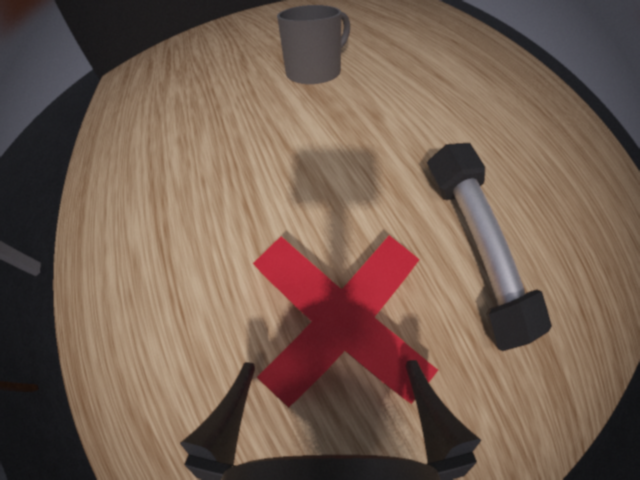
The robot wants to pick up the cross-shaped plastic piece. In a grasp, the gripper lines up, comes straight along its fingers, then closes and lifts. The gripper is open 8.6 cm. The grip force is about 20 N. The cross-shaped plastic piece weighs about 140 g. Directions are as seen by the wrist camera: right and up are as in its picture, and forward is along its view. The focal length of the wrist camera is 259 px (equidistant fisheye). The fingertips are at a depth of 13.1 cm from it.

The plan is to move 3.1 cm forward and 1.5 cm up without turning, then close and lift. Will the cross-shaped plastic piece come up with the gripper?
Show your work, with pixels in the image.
Open fingertips: (263, 325) and (393, 323)
Their height above the table: 1.4 cm
Way in: a finger hits the cross-shaped plastic piece at (399, 337).
Answer: No
